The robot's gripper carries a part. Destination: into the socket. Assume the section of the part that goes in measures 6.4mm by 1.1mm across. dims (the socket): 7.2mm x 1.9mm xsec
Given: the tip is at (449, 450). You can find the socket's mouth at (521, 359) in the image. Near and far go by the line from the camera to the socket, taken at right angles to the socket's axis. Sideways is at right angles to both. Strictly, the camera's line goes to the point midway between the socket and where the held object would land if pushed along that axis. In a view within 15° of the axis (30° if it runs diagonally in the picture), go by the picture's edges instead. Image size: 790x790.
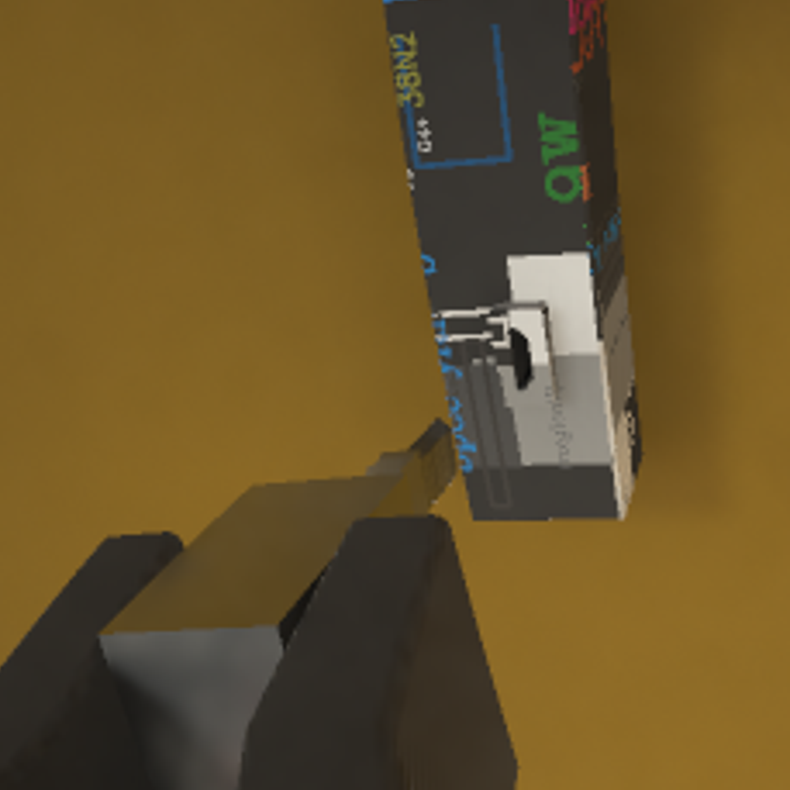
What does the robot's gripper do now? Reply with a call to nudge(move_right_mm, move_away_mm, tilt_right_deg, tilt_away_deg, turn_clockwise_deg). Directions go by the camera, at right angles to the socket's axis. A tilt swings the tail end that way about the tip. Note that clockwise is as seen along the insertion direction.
nudge(2.2, 0.0, 6, 10, 2)

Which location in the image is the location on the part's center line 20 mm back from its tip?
(368, 546)

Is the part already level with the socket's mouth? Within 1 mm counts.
no

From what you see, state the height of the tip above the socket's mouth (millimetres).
19.2

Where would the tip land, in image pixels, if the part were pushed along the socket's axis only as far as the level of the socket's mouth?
(502, 349)

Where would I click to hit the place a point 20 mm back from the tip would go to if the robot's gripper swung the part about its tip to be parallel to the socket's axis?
(379, 591)
